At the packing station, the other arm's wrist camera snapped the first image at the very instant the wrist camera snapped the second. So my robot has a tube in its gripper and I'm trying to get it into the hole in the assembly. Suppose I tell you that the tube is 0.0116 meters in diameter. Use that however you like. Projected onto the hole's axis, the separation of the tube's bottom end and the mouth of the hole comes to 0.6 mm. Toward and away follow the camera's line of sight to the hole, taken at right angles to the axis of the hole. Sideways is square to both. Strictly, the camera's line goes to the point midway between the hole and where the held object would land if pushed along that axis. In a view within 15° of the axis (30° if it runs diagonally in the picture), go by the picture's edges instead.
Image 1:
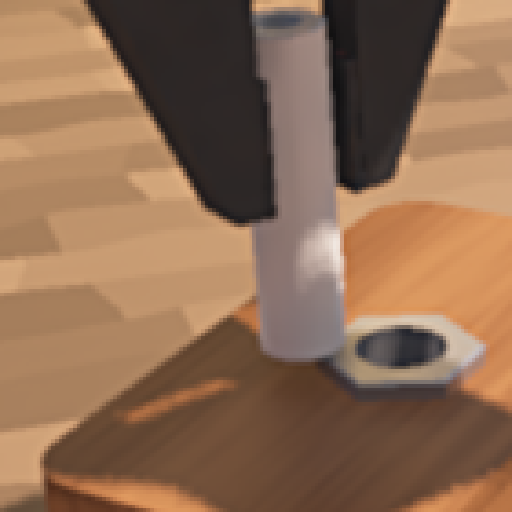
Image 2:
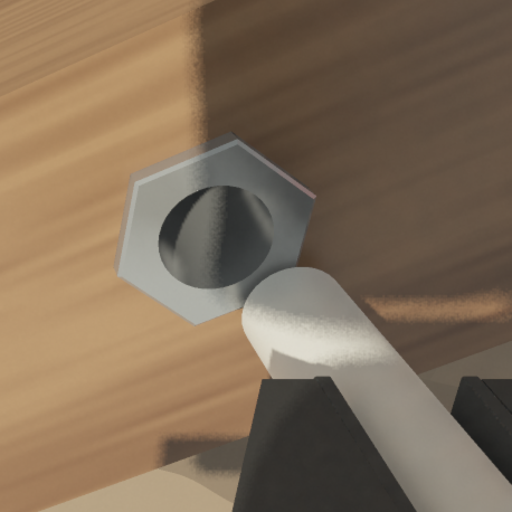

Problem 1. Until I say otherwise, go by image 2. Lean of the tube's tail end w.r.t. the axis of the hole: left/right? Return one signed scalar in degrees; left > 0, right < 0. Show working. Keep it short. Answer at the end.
Tip at (292, 311)
30 mm back along its center line: (422, 490)
If it were straight, that would be at (415, 489)
The difference has a component of 5.8 px right
At about 12.3 px/mm, that's 5.8 / 12.3 = 0.5 mm
Its tail end leans asin(0.5 / 30) = 1° that way, so its tip points left
Final answer: -1

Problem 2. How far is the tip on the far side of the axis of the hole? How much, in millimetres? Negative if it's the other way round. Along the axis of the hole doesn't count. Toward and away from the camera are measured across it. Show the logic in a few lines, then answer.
Image 2: tip at (292, 311), hole at (215, 238)
Image 1: tip at (303, 340), hole at (401, 347)
Let g be the gap along the axis, d the offset away from image 2's camera, and s the offset to the right in image 2
s ≈ 2.5 mm
In image 2 it looks 11.4 mm out along the axis: 0.5 g + 0.86 d - 0.02 s = 11.4
In image 1 it looks 1.3 mm out along the axis: 0.89 g + 0.15 d - 0.43 s = 1.3
Solving: g = 0.5 mm, d = 13.0 mm
Final answer: 13.0

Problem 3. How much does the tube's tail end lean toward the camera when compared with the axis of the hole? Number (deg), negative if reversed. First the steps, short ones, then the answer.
If it were straight, the tube would be seen about 36° from end-on
It's seen about 37° from end-on
Its tail end leans 37 - 36 = 1° away from the camera, so its tip points toward the camera
Final answer: -1

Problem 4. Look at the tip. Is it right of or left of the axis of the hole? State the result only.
Right
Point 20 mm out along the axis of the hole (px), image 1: (397, 210)
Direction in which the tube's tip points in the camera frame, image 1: [0.03, 0.91, 0.42]
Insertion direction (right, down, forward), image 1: [0.01, 0.91, 0.41]
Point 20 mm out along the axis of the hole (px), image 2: (275, 333)
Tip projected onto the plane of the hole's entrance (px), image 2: (291, 309)
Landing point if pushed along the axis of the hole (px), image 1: (303, 344)

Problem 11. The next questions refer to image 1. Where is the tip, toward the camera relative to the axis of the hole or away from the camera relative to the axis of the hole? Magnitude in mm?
Away, 2.1 mm

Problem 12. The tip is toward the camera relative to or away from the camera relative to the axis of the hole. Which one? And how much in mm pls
Away, 2.1 mm

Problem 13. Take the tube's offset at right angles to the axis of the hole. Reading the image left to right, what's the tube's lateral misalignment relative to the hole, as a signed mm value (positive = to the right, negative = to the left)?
-13.0 mm

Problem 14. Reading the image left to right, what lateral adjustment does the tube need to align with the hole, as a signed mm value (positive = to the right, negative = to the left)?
+13.0 mm
